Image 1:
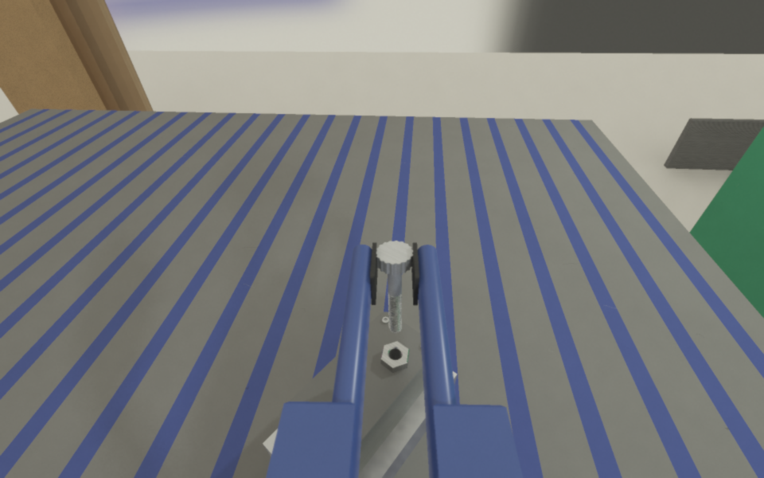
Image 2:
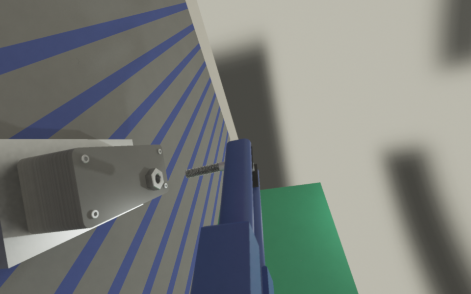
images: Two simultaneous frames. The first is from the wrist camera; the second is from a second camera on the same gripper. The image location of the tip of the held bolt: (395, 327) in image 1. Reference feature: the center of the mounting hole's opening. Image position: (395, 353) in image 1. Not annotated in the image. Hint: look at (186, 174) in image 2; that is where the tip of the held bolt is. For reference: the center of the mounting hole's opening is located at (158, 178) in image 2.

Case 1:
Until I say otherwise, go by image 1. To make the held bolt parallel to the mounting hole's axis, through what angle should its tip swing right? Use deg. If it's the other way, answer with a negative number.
-0.8
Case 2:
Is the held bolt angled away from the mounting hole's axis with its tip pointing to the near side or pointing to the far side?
Near side
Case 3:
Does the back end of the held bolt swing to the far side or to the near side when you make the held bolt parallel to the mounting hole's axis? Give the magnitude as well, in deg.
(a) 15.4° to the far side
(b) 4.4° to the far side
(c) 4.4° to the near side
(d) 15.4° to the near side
c
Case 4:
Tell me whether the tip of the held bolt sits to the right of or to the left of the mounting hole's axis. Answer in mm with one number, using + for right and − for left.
0
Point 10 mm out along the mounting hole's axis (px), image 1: (395, 341)
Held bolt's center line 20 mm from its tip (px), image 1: (395, 296)
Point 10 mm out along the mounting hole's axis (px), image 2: (171, 176)
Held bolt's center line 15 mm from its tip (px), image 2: (208, 169)
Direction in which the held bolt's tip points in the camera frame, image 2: [-0.96, 0.22, 0.14]
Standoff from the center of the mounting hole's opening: 21 mm
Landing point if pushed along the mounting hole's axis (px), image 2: (158, 178)
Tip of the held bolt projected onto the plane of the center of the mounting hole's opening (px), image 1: (395, 353)
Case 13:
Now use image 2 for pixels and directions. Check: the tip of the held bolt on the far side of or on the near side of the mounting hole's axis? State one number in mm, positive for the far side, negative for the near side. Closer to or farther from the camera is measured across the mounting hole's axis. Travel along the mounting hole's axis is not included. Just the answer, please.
0
